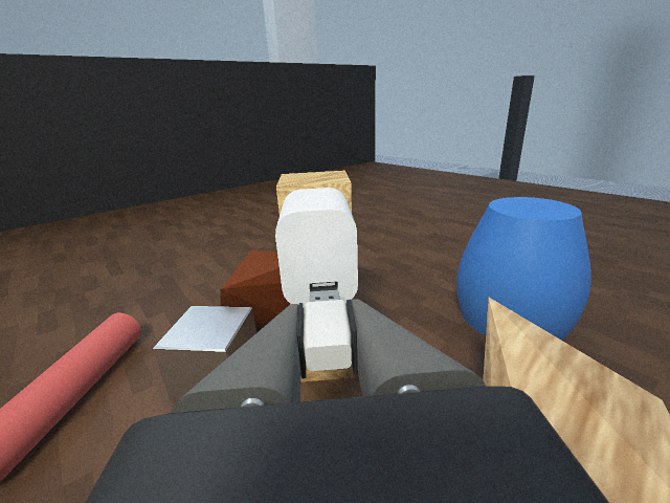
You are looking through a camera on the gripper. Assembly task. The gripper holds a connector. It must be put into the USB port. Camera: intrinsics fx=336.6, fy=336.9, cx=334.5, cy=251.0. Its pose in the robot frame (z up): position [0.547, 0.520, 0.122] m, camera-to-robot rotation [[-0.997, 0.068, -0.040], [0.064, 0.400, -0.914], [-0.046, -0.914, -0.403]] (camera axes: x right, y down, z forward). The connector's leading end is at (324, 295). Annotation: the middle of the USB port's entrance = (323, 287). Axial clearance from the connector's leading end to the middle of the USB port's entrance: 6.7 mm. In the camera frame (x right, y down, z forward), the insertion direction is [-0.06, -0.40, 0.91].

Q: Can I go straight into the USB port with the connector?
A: Yes. It's lined up and straight, so push it straight in.

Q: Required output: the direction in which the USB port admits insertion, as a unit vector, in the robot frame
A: [0.00, -1.00, 0.00]

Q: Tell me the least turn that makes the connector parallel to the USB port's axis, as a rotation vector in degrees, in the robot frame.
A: [0, 0, 0]

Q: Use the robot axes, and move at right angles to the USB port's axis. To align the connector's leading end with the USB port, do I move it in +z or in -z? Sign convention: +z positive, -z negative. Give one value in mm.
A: 0.0

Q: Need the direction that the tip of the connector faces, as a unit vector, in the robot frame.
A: [0.00, -1.00, 0.00]

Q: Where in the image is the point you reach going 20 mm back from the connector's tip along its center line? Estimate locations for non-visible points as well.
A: (326, 324)

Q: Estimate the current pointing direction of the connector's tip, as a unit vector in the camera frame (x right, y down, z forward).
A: [-0.06, -0.40, 0.91]

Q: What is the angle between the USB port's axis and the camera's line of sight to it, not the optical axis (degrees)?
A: 30

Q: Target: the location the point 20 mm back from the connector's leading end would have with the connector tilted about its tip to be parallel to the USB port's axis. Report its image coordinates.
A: (326, 324)

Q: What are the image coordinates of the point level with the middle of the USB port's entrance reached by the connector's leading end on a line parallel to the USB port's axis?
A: (323, 287)
